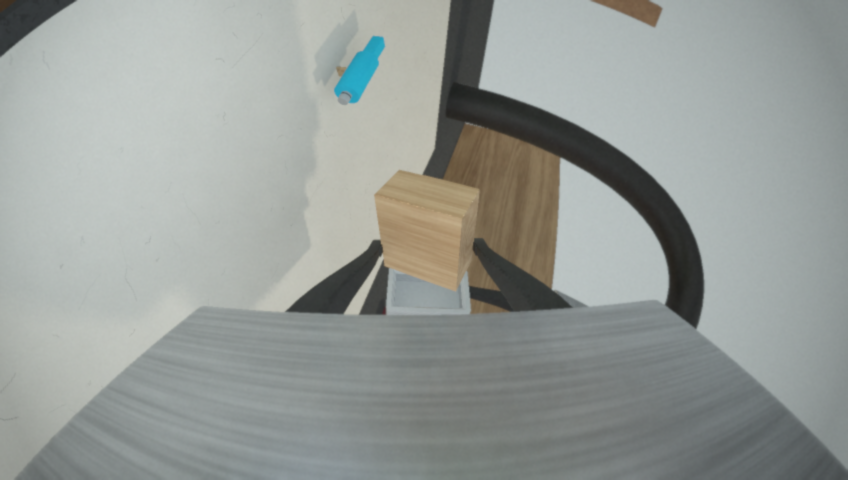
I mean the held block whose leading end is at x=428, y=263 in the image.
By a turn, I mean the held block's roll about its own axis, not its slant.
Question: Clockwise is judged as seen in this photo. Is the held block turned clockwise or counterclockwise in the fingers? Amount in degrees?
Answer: 25.6° clockwise
